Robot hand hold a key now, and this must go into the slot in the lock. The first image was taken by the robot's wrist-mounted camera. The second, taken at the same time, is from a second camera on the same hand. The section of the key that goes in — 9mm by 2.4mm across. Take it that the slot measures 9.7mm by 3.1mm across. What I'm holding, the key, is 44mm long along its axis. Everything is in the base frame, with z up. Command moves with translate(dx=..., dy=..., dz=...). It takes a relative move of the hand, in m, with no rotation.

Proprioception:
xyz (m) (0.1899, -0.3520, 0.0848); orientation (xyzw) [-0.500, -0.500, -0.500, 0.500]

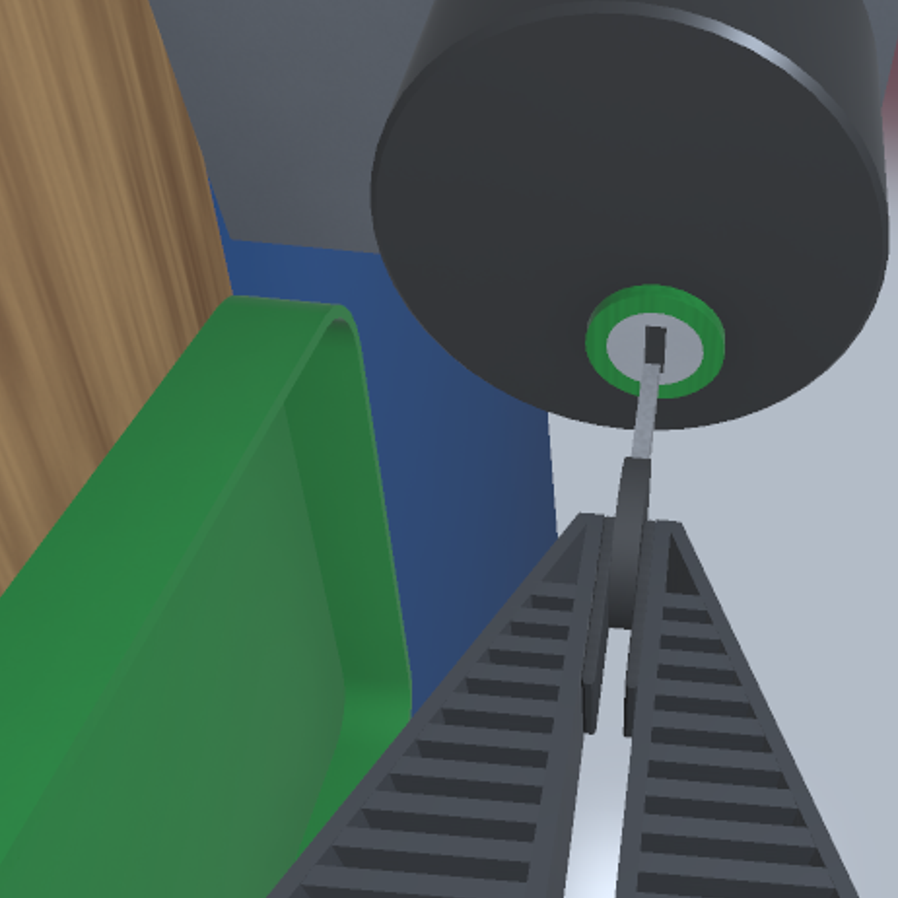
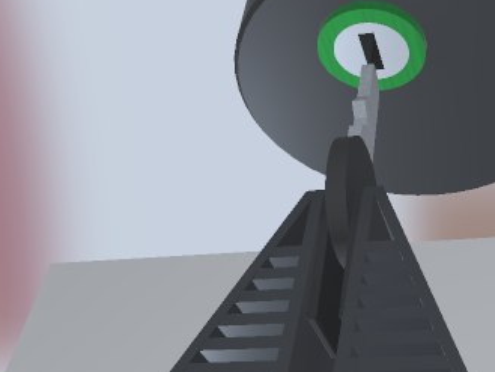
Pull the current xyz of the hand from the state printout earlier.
(0.1899, -0.3520, 0.0848)

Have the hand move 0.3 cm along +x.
translate(dx=0.0030, dy=0.0000, dz=0.0000)
